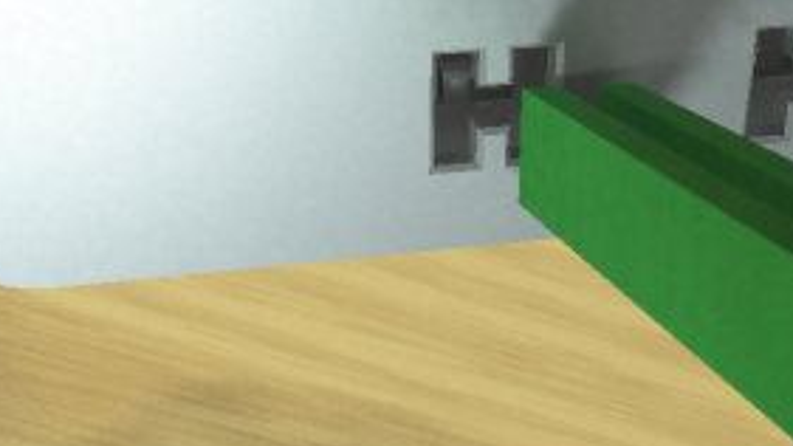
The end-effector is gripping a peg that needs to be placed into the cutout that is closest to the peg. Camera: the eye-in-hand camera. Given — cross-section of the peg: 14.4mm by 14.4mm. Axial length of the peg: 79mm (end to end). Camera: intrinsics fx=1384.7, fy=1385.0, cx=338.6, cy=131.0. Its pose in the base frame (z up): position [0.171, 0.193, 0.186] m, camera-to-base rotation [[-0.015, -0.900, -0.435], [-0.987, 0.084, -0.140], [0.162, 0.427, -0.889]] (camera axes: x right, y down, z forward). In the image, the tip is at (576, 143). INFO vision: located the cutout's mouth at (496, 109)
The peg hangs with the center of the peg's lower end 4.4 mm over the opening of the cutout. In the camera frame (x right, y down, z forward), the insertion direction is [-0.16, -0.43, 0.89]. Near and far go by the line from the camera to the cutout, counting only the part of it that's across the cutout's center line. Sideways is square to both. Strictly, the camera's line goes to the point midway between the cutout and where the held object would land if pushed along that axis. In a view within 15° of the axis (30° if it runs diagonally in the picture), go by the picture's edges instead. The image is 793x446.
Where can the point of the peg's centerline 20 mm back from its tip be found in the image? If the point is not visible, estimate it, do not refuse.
(644, 188)
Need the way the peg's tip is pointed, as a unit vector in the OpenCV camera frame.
[-0.21, -0.24, 0.95]
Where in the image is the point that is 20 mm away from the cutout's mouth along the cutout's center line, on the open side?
(544, 184)
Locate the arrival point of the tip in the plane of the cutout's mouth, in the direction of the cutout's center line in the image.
(565, 128)
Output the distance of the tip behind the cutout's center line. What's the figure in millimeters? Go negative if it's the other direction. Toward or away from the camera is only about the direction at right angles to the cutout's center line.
7.8
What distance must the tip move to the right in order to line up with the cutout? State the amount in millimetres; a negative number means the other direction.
-5.7
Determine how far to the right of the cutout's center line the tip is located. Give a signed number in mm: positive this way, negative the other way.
5.7
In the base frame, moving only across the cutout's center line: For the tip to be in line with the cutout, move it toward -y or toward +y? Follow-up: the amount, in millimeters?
9.0 mm +y
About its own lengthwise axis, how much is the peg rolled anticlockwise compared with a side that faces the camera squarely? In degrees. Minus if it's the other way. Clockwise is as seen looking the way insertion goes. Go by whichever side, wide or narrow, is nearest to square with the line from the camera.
34
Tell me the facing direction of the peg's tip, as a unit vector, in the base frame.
[-0.20, 0.05, -0.98]
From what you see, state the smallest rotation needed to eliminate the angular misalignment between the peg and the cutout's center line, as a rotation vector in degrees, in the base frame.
[-3, -11, 0]
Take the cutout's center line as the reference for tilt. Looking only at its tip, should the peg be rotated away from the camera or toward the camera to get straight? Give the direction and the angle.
Toward the camera, 8°
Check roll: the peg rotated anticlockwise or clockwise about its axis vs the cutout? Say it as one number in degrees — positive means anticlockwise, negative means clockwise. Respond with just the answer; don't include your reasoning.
-3
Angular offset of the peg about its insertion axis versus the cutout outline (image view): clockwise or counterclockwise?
clockwise
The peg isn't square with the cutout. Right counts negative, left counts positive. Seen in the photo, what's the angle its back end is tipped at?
-9°
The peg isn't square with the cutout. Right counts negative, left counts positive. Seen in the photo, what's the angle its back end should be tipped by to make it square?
9°
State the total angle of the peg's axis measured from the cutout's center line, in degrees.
12
